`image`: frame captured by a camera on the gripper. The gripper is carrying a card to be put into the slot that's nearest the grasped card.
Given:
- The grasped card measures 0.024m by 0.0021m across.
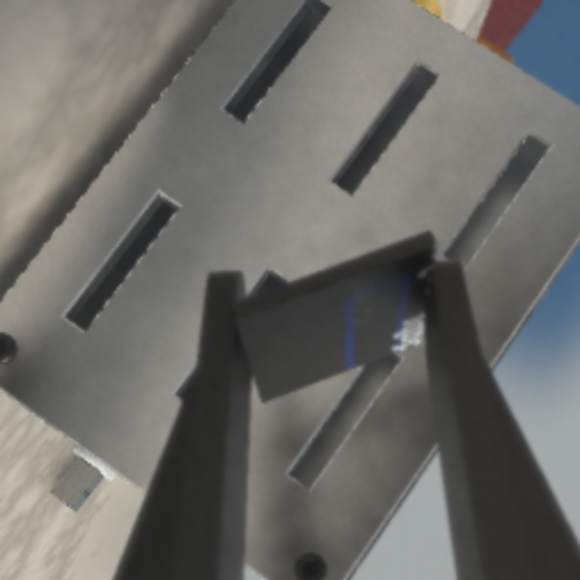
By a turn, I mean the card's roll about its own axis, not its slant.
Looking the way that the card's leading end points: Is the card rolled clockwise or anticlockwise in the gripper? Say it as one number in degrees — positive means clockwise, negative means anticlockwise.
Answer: -19
